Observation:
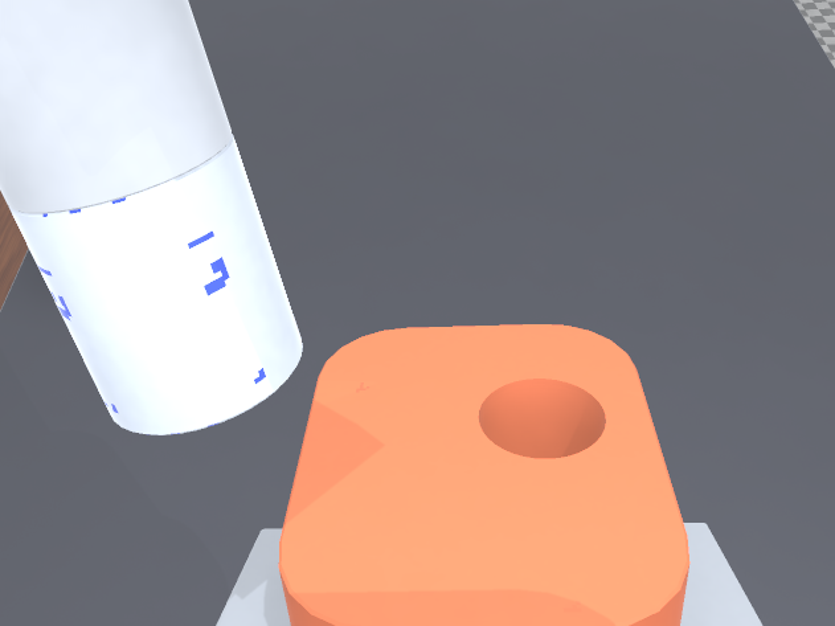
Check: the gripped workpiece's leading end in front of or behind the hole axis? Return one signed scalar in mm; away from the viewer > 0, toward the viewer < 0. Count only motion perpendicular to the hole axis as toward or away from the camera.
-20.1
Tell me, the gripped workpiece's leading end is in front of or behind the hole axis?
In front
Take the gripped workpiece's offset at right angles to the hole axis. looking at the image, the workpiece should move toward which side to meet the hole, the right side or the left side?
the right side
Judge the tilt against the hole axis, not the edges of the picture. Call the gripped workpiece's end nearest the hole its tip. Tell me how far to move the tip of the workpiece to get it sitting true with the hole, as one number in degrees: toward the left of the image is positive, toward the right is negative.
8.8°
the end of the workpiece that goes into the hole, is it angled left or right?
right
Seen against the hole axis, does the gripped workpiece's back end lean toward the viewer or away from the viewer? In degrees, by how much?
Away, 2.8°
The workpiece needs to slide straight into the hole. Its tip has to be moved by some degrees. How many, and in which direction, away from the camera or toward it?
2.8 degrees, away from the camera.
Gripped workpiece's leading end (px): (209, 377)
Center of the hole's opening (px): (541, 416)
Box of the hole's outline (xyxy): [479, 378, 605, 458]
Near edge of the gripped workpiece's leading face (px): (190, 435)
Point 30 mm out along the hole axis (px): (548, 72)
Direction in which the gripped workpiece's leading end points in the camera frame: [0.21, 0.85, 0.48]
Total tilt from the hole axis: 9.2°
